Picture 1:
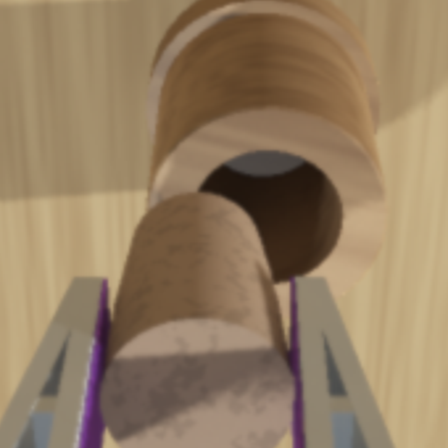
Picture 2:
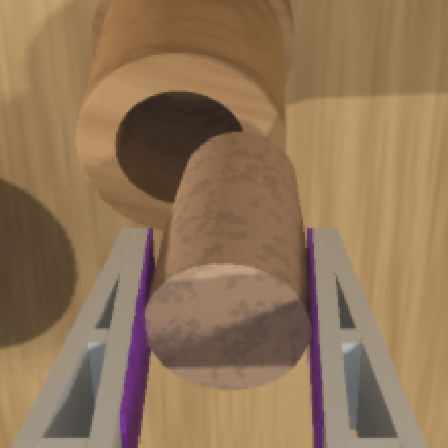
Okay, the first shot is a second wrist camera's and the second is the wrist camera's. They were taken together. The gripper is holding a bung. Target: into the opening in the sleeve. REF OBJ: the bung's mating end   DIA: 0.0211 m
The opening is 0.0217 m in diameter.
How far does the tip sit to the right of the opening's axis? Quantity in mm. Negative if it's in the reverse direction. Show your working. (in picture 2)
Tip at (240, 180), opening at (181, 149)
Gap along the axis ≈ 9.1 mm
Pushed straight in, it lands at (241, 150)
Its miss has a component of 60.1 px to the right
Scale that way ≈ 6.12 px/mm
Offset = 60.1 / 6.12 = 9.8 mm
=> 9.8
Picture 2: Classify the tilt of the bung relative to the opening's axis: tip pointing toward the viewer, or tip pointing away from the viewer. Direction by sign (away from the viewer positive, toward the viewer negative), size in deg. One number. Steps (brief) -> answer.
Tip at (240, 180)
30 mm back along its center line: (229, 302)
If it were straight, that would be at (237, 300)
The difference has a component of 2.9 px away from the viewer
At about 5.69 px/mm, that's 2.9 / 5.69 = 0.5 mm
Its rear end leans asin(0.5 / 30) = 1° that way, so its tip points toward the viewer
=> -1
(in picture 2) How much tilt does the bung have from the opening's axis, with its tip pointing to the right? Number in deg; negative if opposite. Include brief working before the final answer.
Tip at (240, 180)
30 mm back along its center line: (229, 302)
If it were straight, that would be at (237, 300)
The difference has a component of 7.7 px to the left
At about 7.31 px/mm, that's 7.7 / 7.31 = 1.1 mm
Its rear end leans asin(1.1 / 30) = 2° that way, so its tip points to the right
=> 2
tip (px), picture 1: (195, 250)
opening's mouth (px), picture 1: (266, 219)
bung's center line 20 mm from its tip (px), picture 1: (197, 328)
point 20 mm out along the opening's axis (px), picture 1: (269, 293)
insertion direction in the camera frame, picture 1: [0.00, -0.54, 0.84]
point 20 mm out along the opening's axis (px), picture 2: (173, 219)
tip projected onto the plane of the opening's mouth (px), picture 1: (197, 218)
